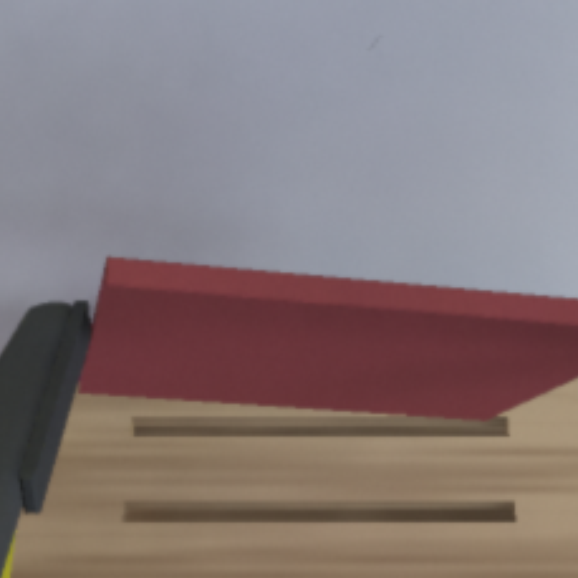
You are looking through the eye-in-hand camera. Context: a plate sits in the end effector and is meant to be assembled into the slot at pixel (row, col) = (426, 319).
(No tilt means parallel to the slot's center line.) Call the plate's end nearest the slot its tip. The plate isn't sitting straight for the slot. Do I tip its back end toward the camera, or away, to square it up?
Away
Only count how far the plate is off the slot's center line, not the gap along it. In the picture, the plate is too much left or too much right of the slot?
Too much left
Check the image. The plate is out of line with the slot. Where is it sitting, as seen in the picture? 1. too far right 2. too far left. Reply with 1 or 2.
2
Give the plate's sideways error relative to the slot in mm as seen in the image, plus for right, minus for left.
-3.8 mm
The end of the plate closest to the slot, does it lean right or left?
It leans left.
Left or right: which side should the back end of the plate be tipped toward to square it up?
Left
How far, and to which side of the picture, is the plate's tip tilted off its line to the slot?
12° to the left
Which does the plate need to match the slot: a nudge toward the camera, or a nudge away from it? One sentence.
It needs a nudge away from the camera.
